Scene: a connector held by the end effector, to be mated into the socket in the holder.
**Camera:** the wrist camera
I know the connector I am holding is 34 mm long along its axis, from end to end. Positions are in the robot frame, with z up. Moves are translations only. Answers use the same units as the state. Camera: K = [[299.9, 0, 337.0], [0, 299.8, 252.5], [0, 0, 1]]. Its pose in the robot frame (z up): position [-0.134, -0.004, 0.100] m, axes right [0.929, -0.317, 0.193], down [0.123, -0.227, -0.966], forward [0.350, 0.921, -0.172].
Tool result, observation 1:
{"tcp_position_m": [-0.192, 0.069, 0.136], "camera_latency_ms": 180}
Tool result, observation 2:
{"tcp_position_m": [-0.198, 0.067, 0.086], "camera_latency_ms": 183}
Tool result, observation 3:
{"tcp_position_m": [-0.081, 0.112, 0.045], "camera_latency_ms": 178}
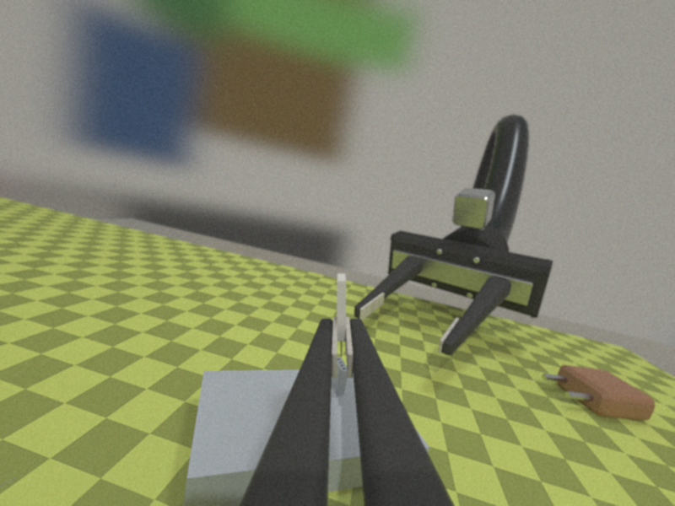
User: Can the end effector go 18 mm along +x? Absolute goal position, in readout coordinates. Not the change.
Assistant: [-0.063, 0.112, 0.045]
